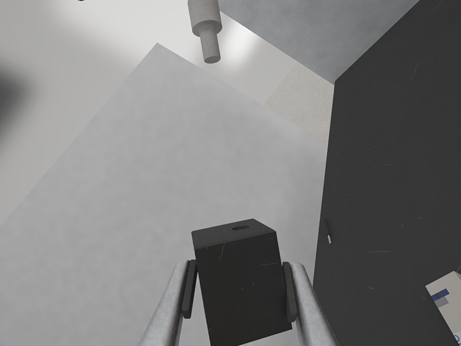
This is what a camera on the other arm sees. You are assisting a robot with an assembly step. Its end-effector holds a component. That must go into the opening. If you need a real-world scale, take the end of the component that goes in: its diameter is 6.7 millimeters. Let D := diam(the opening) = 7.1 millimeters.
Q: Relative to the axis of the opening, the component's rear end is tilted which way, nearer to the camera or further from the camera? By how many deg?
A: 0°
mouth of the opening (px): [240, 227]
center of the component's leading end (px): [212, 60]
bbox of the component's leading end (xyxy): [204, 55, 220, 63]
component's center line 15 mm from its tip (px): [206, 22]
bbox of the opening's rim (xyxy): [231, 224, 249, 229]
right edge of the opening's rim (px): [249, 225]
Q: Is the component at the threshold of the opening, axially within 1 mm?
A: no
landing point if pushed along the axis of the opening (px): [240, 227]
